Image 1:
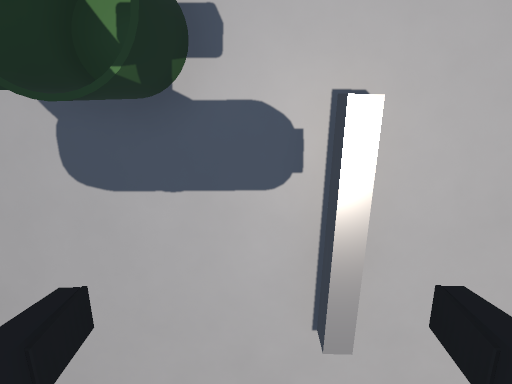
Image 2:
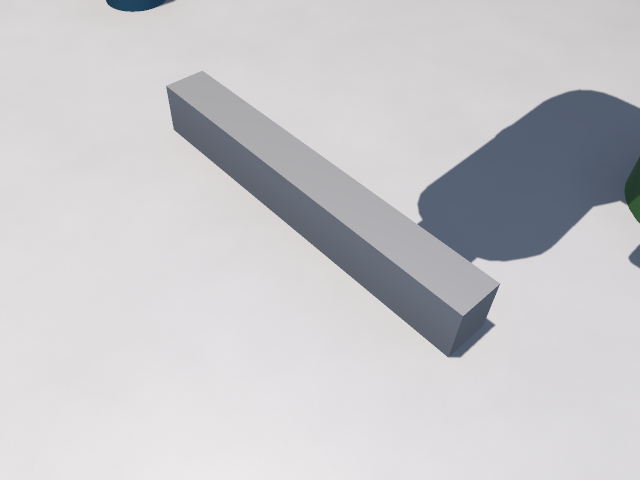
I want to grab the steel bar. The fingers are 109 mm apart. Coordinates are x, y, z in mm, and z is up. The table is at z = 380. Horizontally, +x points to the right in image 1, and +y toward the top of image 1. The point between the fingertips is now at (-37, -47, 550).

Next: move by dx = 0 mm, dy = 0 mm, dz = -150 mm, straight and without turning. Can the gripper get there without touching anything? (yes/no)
no

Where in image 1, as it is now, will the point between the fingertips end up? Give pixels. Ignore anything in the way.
(259, 185)
